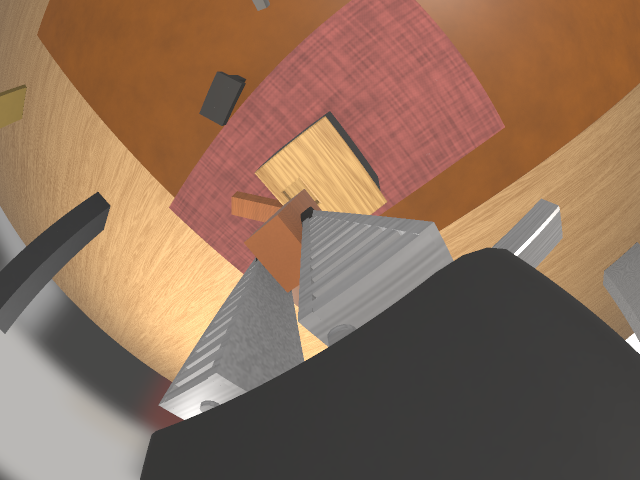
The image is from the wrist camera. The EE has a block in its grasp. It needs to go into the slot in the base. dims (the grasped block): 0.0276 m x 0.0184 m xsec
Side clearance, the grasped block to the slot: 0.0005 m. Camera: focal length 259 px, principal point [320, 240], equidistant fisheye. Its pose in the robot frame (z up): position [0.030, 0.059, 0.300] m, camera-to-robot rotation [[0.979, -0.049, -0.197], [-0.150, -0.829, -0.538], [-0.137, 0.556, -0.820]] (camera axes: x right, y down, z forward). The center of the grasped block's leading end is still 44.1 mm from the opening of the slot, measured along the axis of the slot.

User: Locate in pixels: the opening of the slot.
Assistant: [301, 197]
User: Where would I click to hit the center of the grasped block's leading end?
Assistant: [306, 211]
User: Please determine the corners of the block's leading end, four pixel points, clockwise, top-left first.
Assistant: [284, 204], [304, 188], [328, 219], [308, 233]
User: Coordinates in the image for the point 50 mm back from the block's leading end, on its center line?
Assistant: [296, 230]
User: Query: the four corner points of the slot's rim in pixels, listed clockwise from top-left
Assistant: [282, 192], [299, 178], [319, 202], [303, 216]
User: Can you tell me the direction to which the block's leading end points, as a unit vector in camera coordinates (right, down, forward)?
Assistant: [0.06, -0.31, 0.95]
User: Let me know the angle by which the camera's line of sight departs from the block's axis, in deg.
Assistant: 13.3 degrees
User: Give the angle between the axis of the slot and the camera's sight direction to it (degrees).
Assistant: 13.6 degrees
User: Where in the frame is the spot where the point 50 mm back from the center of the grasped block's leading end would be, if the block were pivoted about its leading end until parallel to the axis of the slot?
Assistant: [313, 238]
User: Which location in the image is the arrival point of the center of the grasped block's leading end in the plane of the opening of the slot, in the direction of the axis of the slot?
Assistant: [302, 197]
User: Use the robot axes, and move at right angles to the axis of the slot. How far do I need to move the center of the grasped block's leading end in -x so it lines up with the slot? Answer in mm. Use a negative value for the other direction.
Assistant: 1
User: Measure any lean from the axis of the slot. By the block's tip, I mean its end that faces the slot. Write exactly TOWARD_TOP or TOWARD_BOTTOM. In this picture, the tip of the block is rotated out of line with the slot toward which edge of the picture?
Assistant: TOWARD_BOTTOM
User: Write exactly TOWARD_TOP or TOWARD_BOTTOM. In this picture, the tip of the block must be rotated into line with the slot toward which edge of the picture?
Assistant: TOWARD_TOP
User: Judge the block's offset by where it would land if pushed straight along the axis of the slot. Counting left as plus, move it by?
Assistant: 1 mm
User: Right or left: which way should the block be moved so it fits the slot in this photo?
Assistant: left
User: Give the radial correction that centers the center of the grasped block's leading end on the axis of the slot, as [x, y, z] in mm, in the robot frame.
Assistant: [-1.3, 0.3, 0.3]
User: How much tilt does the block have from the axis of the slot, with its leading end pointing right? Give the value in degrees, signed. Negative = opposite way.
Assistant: 10.4
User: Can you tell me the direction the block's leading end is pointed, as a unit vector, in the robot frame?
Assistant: [-0.11, -0.27, -0.96]
